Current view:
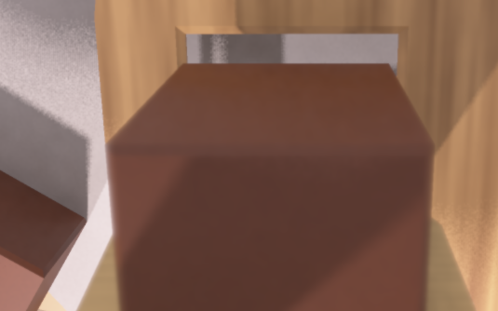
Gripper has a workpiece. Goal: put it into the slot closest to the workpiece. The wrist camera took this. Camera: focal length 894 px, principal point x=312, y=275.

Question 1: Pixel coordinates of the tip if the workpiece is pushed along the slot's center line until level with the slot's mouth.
x=288, y=148
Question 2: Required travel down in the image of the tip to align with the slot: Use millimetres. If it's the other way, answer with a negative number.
-1.2
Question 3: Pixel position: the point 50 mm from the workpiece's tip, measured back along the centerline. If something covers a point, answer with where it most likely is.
x=273, y=290
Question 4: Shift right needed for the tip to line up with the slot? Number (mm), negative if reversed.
+0.6
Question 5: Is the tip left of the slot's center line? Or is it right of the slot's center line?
left
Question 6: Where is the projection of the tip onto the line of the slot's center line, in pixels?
x=291, y=154
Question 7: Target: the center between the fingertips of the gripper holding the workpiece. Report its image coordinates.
x=279, y=227
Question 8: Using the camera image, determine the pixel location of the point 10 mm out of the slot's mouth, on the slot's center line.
x=291, y=156
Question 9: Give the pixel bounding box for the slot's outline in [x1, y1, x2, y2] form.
[183, 34, 399, 239]
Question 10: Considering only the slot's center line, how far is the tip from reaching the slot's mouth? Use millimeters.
Can't tell exactly from nearly end-on: probably 6 to 21 mm. A look from the side would help.
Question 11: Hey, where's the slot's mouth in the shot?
x=292, y=141
